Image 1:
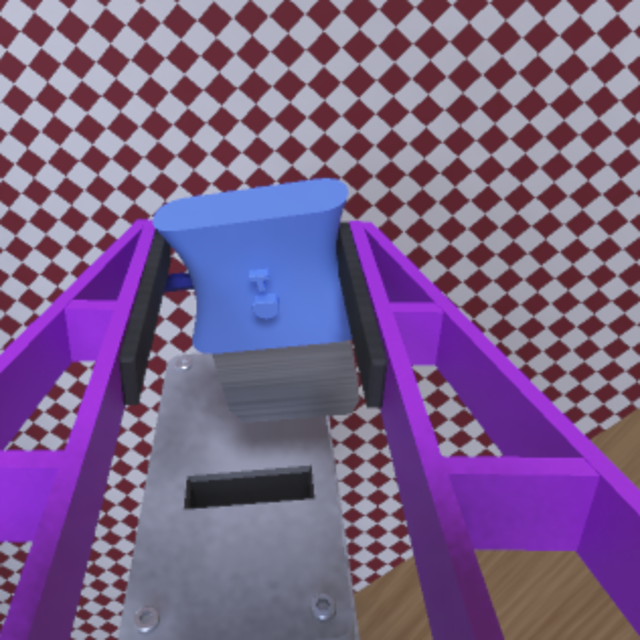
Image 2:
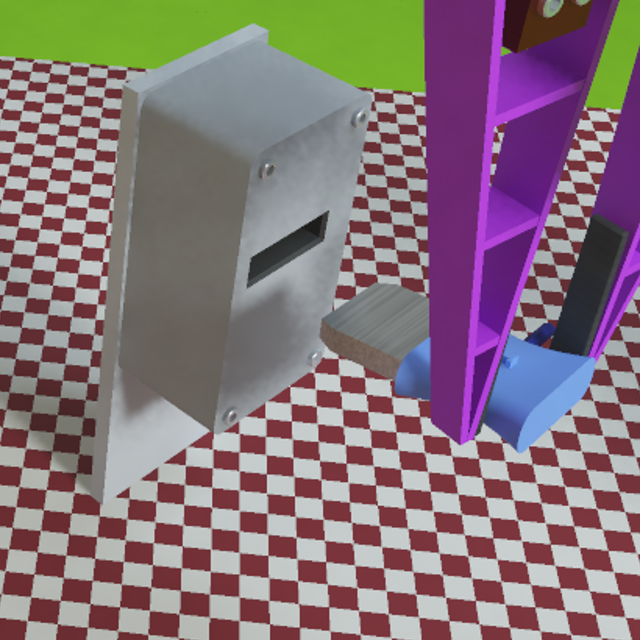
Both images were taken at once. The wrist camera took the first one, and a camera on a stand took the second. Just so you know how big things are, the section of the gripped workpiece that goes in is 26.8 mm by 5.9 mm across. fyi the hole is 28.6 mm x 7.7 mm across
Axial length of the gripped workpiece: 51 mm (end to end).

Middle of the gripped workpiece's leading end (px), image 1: (296, 409)
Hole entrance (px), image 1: (248, 487)
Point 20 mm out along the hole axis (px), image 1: (236, 424)
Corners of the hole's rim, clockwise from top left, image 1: (190, 479), (307, 468), (310, 495), (188, 505)
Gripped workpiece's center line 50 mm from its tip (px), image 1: (249, 210)
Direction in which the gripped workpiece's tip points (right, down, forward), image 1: [0.21, 0.84, 0.49]
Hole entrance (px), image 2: (288, 248)
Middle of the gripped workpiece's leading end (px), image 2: (347, 309)
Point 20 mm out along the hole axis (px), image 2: (353, 287)
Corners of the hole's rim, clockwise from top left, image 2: (253, 259), (326, 214), (322, 239), (249, 284)
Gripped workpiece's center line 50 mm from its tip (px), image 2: (551, 401)
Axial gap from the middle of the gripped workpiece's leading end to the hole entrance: 28 mm
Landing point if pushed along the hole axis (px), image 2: (254, 253)
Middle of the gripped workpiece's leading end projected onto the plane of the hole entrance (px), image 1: (309, 501)

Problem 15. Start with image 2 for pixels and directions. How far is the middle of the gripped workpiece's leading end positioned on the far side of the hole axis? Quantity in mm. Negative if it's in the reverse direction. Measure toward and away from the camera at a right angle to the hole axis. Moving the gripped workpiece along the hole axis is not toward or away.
-14

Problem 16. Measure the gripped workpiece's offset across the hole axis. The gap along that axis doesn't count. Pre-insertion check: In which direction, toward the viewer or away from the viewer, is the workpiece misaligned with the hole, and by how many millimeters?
Toward the viewer, 14 mm

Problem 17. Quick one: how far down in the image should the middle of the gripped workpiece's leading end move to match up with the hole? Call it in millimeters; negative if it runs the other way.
-5

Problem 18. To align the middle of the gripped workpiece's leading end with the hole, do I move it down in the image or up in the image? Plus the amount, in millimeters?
Up, 5 mm

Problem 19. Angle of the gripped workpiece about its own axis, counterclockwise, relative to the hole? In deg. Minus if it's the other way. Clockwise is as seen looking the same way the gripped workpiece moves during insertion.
-5

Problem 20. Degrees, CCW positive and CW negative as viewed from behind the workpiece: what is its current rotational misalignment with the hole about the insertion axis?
-5°

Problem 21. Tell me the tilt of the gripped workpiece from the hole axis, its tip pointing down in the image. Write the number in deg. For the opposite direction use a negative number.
6

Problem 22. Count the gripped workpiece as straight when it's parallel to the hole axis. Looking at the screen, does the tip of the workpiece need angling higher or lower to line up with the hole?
Higher
